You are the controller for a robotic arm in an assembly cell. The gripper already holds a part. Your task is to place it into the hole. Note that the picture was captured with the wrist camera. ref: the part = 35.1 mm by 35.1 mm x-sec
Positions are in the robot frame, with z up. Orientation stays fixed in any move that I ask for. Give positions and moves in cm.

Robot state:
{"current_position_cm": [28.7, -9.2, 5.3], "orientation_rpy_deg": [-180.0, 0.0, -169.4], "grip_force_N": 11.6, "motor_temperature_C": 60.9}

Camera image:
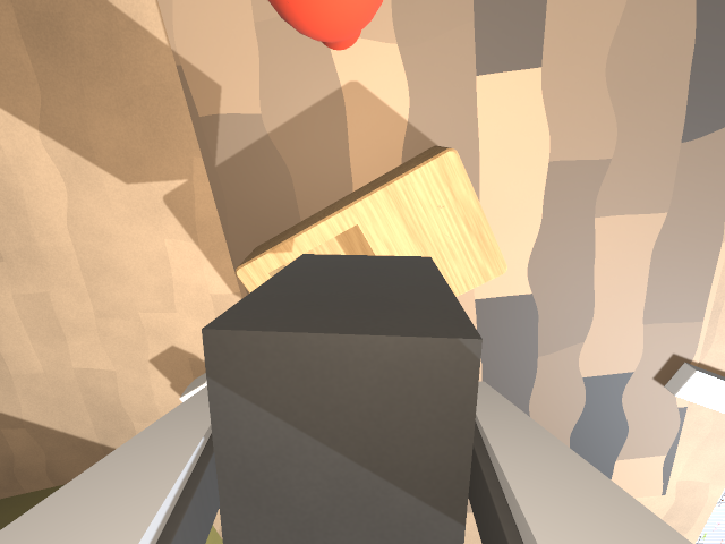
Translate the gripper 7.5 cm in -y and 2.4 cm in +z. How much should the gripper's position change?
[0.0, -7.5, 2.4]
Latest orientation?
[-180.0, 0.0, -169.4]
